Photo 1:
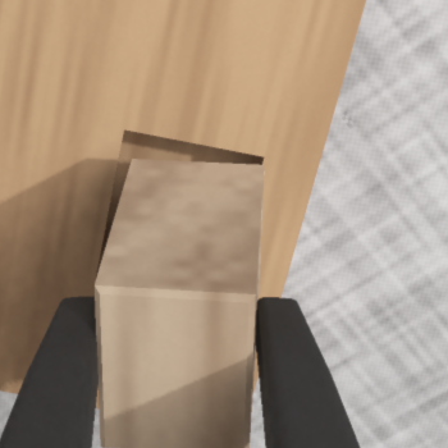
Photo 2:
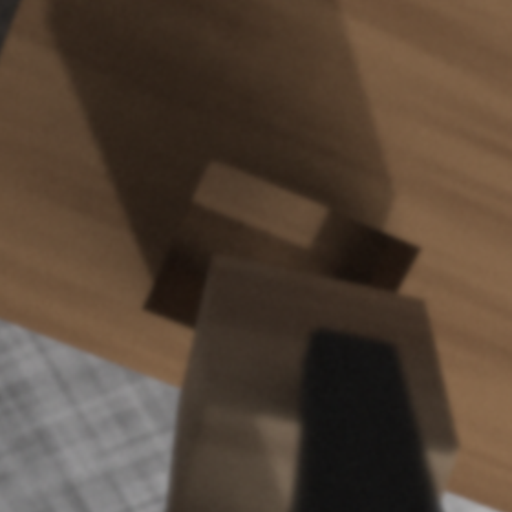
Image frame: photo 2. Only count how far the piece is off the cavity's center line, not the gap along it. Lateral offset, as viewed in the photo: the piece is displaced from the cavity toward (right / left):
Right

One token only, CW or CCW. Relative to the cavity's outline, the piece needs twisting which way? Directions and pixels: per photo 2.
CW

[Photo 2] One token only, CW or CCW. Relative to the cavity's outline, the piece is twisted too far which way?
CCW

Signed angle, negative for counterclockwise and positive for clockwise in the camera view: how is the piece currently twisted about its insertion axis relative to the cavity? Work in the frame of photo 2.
-11°

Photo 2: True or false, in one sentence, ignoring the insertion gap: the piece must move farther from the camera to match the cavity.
False, it must not move farther from the camera.

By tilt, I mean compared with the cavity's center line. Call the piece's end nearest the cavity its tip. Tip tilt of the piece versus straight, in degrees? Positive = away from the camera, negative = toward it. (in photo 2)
+3°

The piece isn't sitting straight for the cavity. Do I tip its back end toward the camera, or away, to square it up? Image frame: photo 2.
Away
